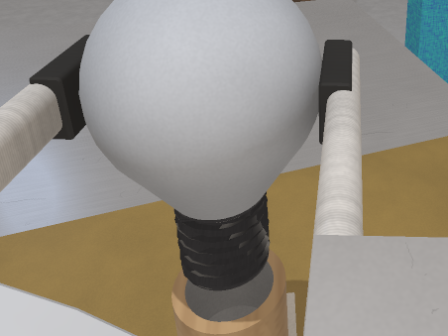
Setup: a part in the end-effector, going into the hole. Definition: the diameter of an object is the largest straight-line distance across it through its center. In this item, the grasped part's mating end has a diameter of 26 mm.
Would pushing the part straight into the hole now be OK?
Yes. It's lined up and straight, so guide it straight in.
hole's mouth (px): x=230, y=282
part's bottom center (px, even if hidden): x=226, y=257
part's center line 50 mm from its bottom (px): x=212, y=112
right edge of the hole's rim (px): x=273, y=273
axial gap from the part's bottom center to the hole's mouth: 10.7 mm
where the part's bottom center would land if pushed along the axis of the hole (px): x=229, y=283
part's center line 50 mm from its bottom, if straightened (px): x=212, y=112
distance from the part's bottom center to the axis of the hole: 0.2 mm
